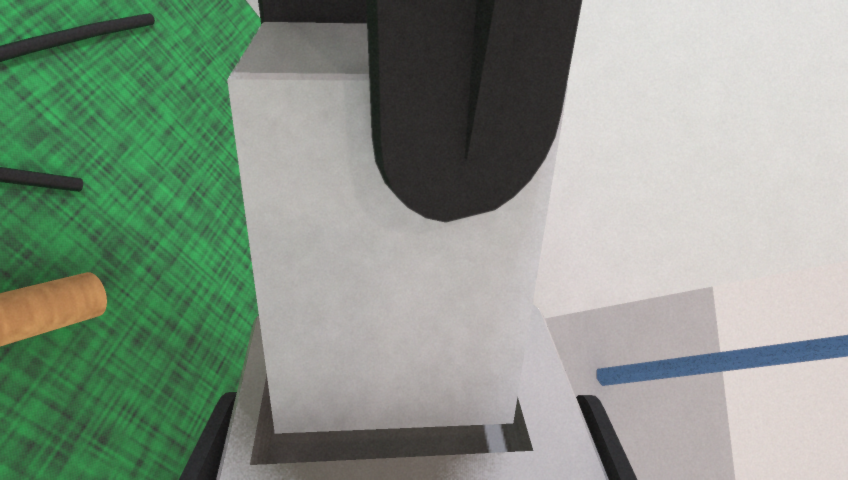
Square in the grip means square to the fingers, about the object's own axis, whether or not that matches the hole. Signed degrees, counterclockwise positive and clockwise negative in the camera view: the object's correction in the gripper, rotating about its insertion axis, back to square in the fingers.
23.5°
